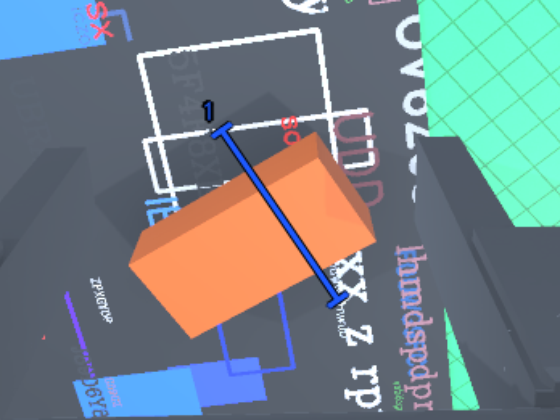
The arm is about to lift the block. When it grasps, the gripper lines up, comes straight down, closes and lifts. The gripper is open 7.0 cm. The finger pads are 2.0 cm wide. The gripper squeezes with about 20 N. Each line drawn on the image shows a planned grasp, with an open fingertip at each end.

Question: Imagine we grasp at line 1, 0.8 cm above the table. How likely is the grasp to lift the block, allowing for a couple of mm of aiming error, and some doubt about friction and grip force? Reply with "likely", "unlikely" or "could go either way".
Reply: likely
